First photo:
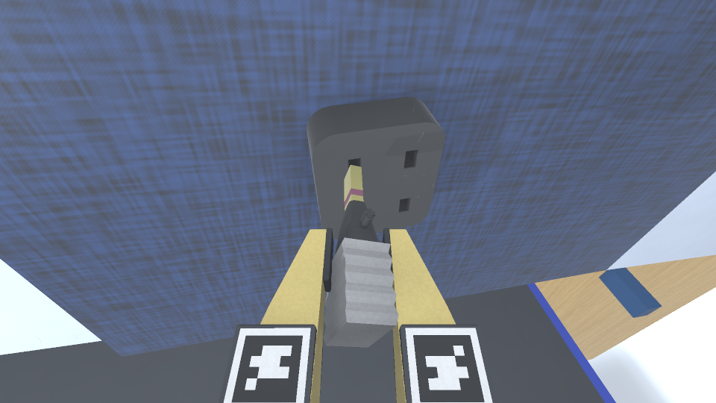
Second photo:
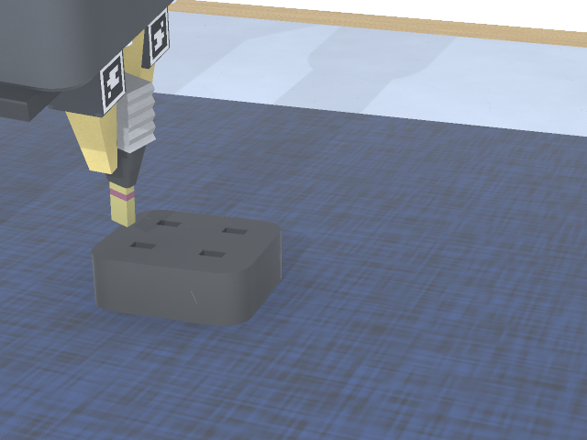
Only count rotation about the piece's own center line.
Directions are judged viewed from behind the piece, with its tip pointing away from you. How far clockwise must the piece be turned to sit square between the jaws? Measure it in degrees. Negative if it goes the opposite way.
-18
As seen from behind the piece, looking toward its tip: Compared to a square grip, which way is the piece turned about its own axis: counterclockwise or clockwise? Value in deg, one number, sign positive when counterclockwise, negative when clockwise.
-18
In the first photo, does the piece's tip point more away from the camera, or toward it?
Away
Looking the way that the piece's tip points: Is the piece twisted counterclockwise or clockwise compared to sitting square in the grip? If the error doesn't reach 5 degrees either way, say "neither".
Clockwise
